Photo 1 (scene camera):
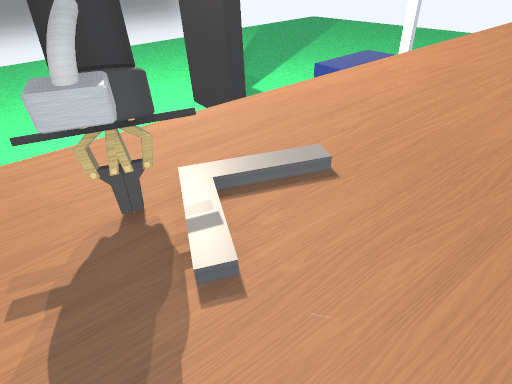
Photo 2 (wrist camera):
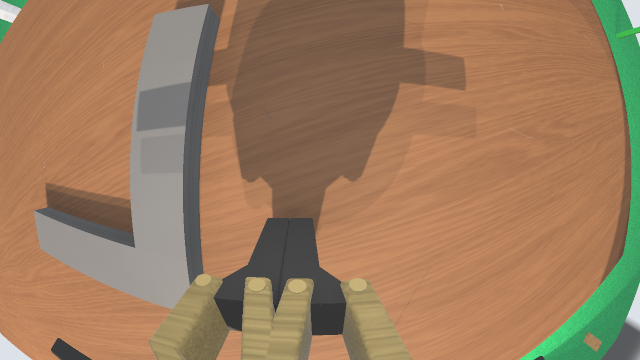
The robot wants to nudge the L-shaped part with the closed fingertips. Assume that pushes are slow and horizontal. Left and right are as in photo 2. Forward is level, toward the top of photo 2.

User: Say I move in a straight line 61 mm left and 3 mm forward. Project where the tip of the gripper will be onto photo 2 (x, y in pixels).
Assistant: (160, 221)

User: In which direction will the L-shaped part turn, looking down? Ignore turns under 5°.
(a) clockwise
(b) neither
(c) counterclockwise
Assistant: b

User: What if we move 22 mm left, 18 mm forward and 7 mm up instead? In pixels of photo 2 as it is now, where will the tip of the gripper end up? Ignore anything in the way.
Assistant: (229, 193)

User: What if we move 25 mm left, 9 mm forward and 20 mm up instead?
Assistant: (207, 226)

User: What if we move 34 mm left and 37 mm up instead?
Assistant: (165, 270)

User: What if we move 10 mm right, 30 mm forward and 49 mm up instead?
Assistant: (316, 164)

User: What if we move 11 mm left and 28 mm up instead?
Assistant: (243, 265)
